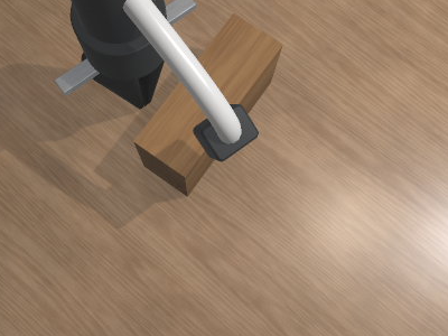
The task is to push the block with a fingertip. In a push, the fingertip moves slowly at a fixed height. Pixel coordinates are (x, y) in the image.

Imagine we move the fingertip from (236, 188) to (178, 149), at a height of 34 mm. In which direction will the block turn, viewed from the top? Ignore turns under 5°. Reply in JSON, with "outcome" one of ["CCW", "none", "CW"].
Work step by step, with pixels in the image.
In the image, it goes mostly left.
The center of mass is at (209, 109).
The push's line passes below the center of mass.
Pushing left, below the center of mass, turns it clockwise.
Answer: {"outcome": "CW"}
